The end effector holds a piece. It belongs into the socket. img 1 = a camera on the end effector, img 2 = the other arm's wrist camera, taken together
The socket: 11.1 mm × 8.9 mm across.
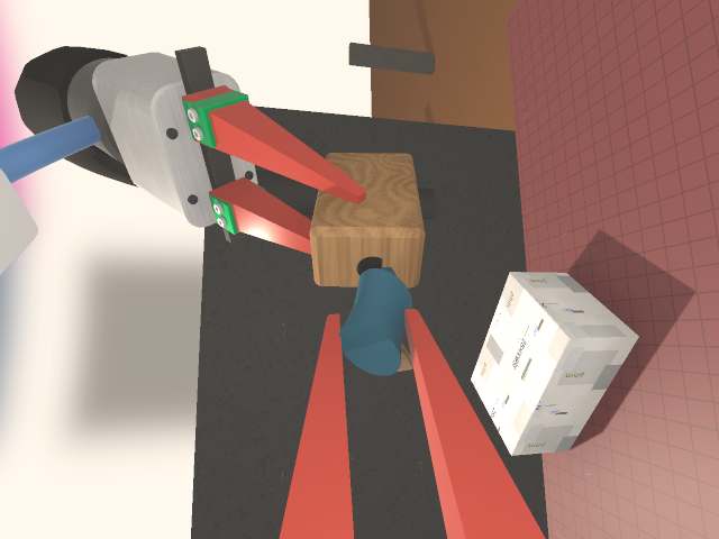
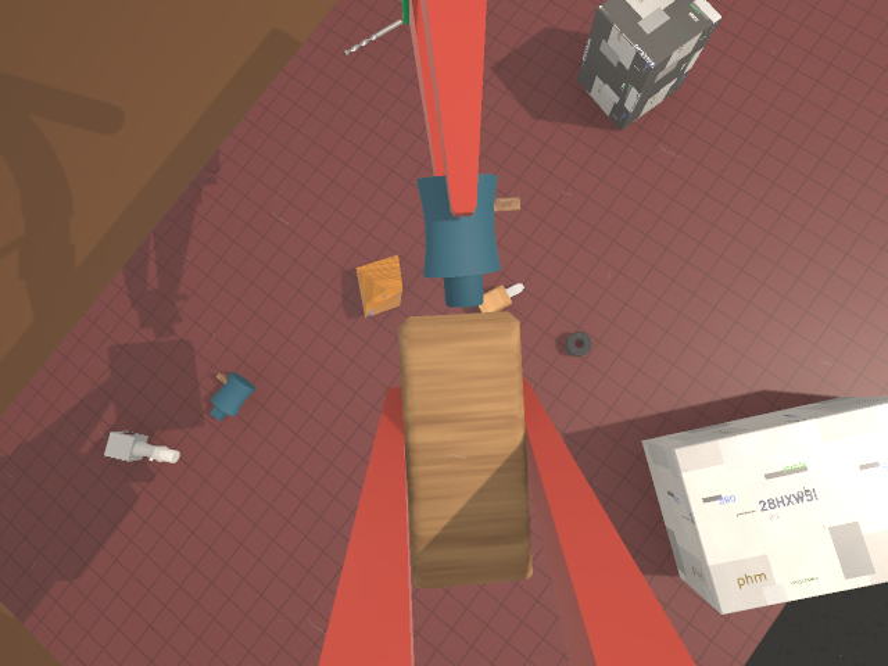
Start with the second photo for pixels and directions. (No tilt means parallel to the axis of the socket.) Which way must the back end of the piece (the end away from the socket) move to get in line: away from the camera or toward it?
Away from the camera
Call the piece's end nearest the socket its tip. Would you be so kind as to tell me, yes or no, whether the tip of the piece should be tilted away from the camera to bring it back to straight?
No
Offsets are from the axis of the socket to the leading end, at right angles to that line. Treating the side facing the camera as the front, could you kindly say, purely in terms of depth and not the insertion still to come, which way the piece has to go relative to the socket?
Toward the front
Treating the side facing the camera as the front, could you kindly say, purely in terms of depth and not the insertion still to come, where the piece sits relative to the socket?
Behind it
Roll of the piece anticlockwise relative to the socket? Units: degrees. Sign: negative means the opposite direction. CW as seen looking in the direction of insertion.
30.2
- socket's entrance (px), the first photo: x=372, y=269
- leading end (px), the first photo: x=389, y=278
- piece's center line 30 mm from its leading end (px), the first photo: x=371, y=344
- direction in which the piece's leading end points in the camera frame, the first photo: [0.23, -0.62, 0.75]
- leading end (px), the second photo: x=464, y=304
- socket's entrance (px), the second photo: x=461, y=314
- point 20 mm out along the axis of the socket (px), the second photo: x=456, y=235
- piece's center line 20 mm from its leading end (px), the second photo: x=460, y=227
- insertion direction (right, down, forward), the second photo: [0.06, 1.00, 0.03]
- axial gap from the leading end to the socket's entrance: 3 mm
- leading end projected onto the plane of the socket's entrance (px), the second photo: x=465, y=314
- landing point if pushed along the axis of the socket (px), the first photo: x=389, y=272
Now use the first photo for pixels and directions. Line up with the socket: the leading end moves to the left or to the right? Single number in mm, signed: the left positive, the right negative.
6
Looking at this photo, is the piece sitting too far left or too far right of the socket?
It's sitting too far right.
